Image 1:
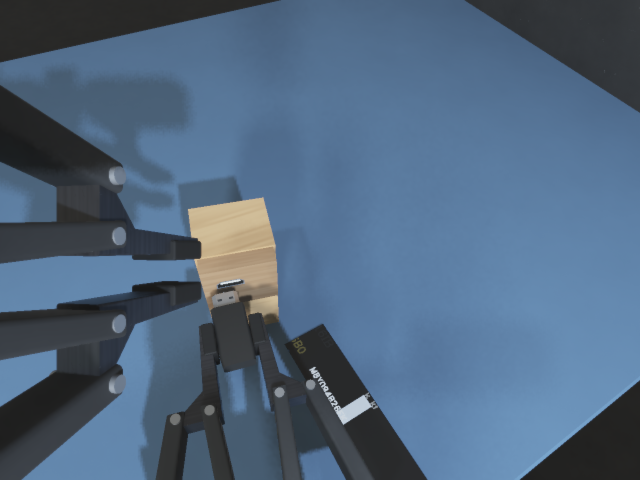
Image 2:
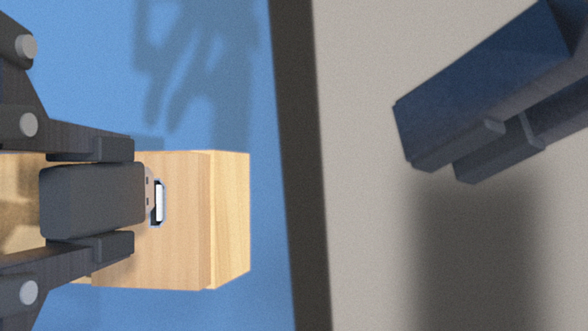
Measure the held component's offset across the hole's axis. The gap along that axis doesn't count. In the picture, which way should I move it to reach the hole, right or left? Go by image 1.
right
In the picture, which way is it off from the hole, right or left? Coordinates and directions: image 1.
left
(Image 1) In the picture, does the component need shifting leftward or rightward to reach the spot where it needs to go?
It needs shifting rightward.
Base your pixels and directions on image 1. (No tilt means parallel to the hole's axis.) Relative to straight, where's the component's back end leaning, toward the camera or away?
It's leaning away from the camera.
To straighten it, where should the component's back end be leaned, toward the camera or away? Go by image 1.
It should be leaned toward the camera.
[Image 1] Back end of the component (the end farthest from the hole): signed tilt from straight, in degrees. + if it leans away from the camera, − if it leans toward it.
2°
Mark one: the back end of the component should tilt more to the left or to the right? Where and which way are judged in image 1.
left
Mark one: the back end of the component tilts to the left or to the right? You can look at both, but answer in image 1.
right
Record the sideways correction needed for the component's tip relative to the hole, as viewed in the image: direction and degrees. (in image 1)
Right, 3°
